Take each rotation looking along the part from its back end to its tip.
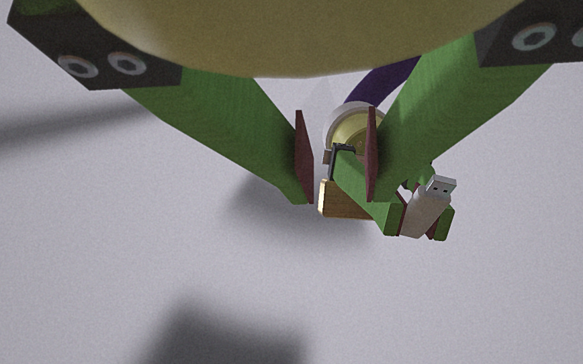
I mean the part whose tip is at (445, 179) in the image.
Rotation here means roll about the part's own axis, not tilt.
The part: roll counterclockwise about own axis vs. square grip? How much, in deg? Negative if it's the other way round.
9
